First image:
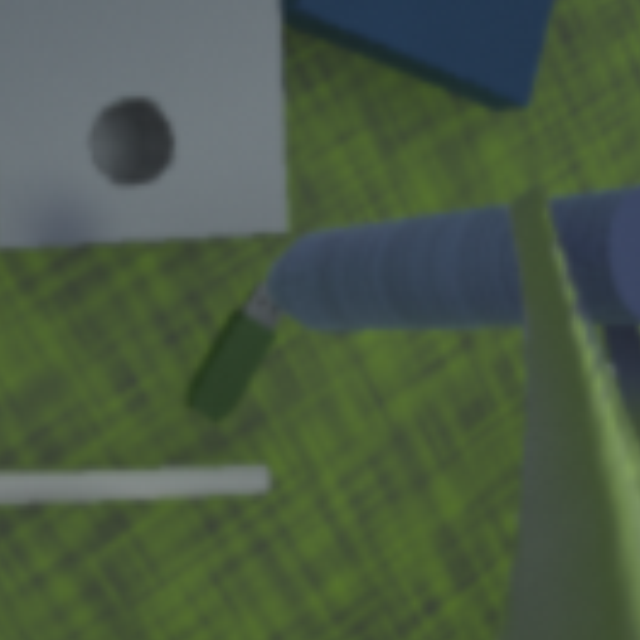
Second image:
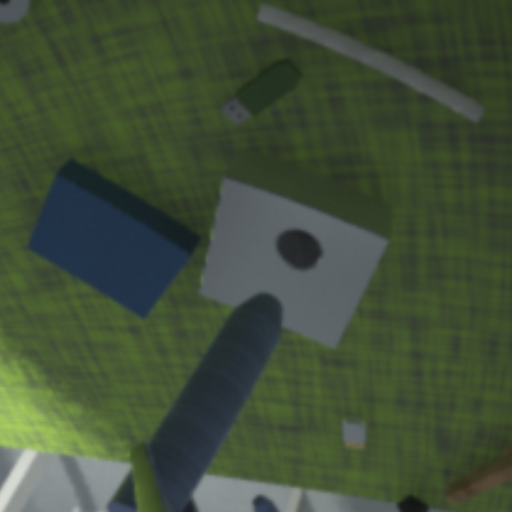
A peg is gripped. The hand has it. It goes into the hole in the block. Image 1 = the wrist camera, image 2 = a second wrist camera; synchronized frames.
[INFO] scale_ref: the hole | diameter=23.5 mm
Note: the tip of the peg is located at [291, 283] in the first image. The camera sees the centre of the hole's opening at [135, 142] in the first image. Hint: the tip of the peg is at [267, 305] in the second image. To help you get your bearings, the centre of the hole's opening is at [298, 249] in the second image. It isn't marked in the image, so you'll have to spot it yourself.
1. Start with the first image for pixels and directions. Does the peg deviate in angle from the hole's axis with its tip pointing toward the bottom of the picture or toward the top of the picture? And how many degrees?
down, 6°
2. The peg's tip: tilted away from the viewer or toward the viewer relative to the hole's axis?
toward
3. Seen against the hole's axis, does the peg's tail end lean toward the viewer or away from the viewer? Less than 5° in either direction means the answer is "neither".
away
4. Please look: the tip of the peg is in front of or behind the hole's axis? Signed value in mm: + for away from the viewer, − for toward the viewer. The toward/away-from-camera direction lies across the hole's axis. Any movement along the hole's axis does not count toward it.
+7.0
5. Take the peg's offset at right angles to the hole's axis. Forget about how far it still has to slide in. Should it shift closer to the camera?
Yes
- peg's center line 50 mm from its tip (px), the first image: [441, 271]
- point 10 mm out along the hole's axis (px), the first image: [146, 141]
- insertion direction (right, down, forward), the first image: [-0.46, -0.05, 0.89]
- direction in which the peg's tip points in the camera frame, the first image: [-0.56, 0.06, 0.83]
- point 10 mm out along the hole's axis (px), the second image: [295, 260]
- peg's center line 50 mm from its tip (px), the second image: [211, 401]
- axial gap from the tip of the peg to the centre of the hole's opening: 87.3 mm
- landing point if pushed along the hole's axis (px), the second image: [305, 193]
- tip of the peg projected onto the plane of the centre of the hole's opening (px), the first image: [158, 264]
